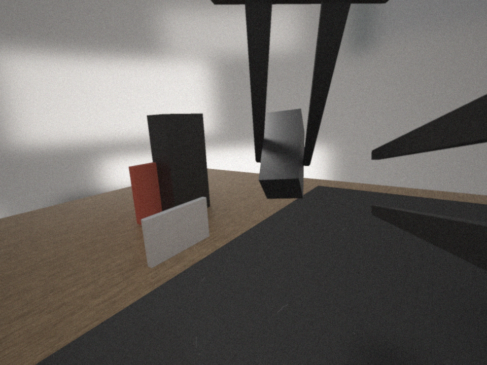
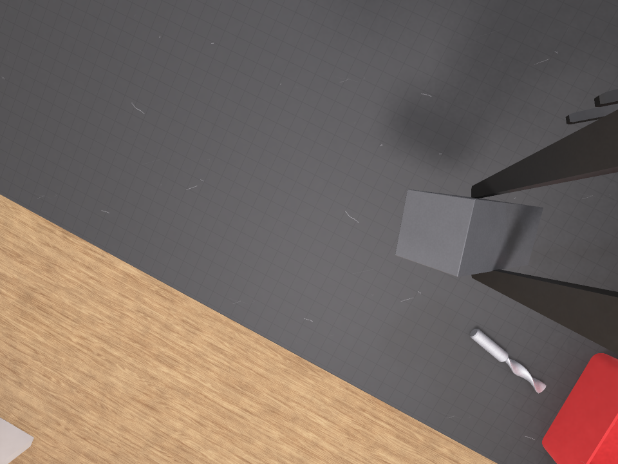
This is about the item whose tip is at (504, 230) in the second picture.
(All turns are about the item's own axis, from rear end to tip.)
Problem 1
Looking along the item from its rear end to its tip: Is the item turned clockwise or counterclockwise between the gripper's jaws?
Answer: Clockwise
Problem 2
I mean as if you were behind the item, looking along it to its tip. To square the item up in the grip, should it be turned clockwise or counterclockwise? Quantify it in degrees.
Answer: 13° counterclockwise
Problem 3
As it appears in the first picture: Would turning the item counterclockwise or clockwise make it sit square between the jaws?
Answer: Clockwise
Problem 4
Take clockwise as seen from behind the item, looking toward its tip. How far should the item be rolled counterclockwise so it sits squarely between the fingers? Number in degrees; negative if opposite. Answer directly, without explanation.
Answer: 13
